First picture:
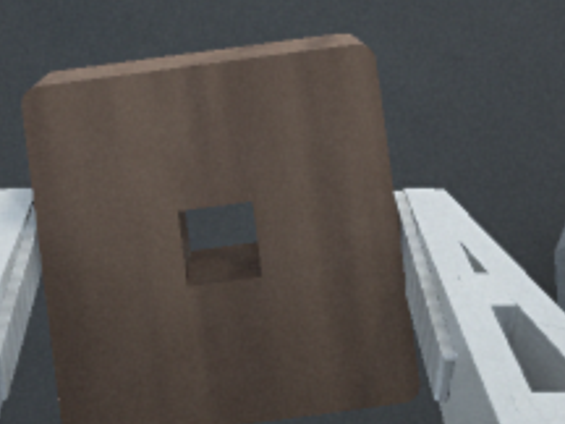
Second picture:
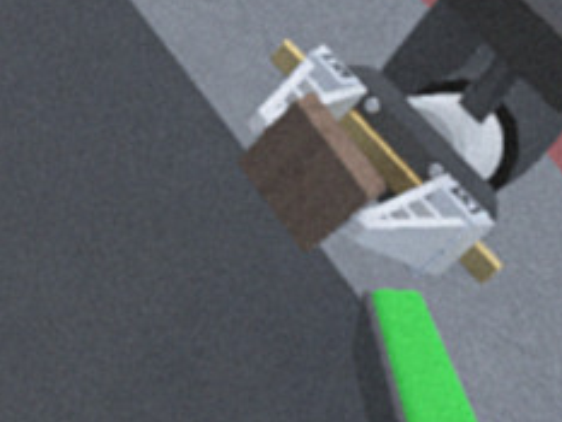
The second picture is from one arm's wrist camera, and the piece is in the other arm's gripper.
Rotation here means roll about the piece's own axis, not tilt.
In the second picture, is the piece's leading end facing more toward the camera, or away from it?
Toward
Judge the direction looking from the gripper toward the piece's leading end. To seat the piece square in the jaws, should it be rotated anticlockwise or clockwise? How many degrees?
Clockwise, 8°
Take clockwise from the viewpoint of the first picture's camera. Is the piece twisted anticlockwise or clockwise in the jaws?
Anticlockwise
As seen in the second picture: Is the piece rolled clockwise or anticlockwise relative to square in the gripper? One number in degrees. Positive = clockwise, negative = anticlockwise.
8
